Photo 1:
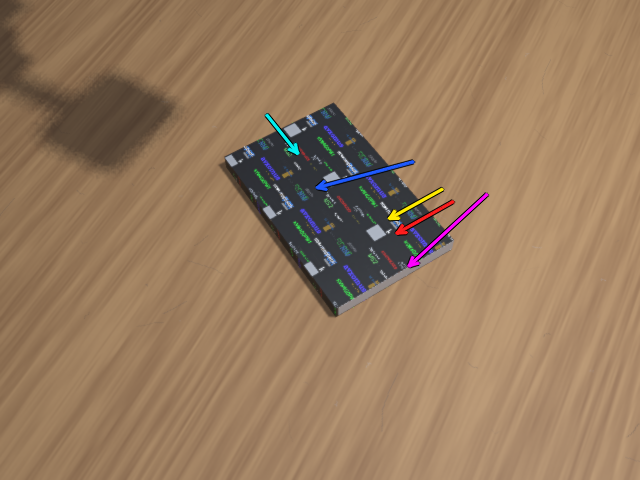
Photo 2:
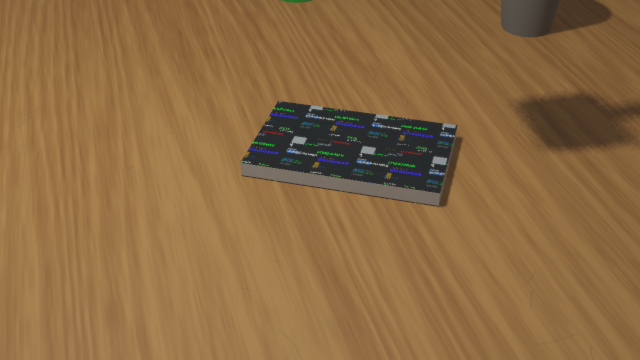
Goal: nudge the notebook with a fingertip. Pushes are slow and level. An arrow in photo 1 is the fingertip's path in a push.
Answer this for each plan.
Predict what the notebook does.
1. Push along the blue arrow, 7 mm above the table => It slides, and turns counterclockwise by about 25° (seen from above).
